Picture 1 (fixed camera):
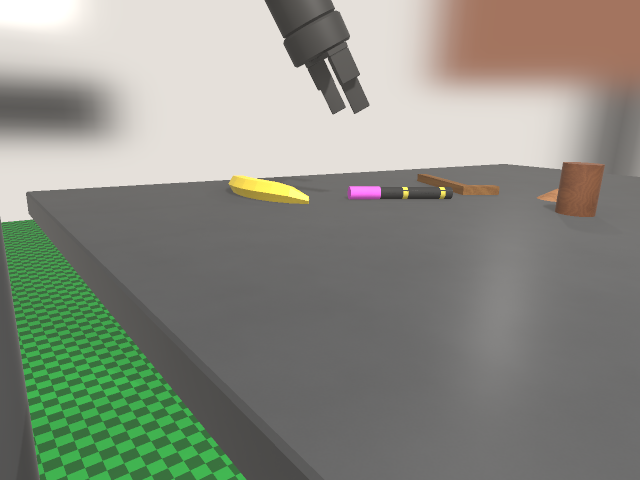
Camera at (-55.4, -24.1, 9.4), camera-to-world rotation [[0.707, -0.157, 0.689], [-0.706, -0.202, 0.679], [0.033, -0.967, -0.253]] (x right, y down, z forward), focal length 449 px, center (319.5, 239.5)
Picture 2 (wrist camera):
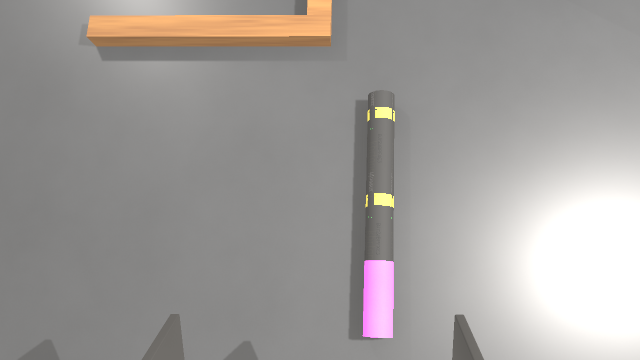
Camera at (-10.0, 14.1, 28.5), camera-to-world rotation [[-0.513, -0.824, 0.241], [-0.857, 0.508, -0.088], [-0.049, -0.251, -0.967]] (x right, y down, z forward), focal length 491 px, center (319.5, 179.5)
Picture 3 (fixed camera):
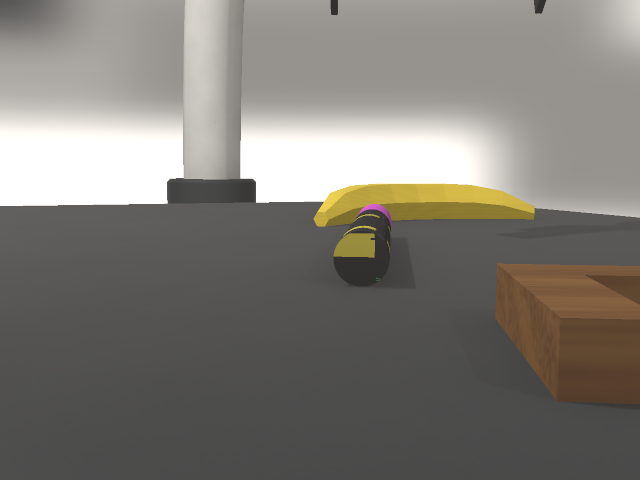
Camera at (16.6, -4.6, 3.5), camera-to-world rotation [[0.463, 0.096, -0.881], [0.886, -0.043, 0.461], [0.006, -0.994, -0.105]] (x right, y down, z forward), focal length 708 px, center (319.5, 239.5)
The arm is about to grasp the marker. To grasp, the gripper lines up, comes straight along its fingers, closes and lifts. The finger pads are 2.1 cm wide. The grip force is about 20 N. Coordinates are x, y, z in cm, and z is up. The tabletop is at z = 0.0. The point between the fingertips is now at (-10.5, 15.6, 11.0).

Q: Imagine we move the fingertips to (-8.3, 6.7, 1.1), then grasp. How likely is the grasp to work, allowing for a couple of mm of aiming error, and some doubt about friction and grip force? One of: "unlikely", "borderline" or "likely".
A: likely
